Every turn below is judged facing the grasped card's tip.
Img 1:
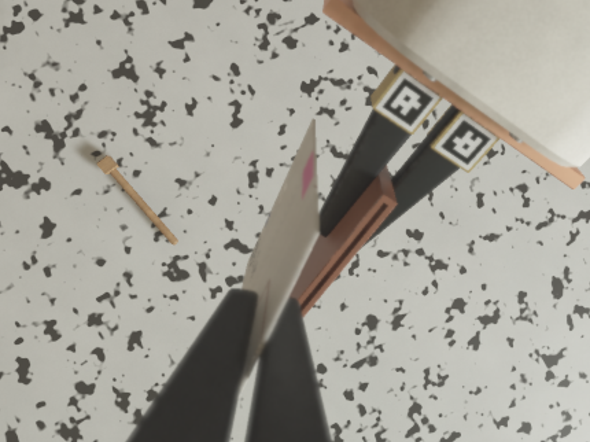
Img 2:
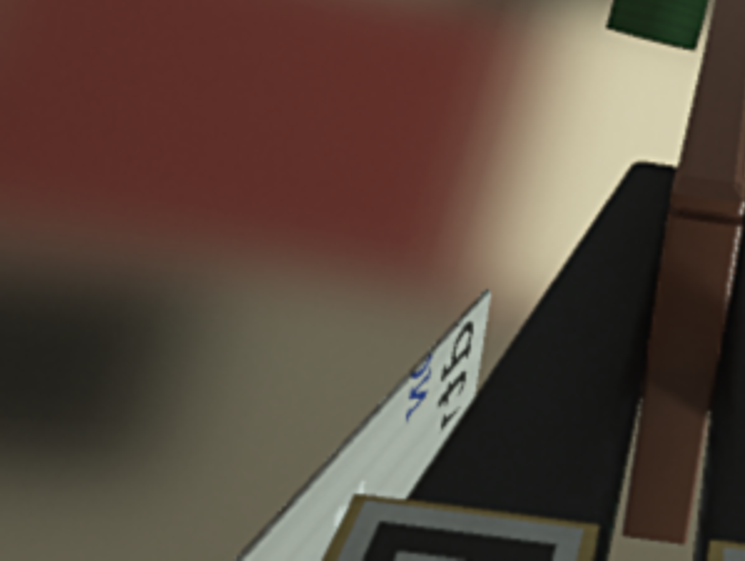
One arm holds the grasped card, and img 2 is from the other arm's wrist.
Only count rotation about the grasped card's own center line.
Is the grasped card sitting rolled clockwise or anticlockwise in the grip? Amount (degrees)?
13° anticlockwise
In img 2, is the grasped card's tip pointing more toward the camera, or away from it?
Toward
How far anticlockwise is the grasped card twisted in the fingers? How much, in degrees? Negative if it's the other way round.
13
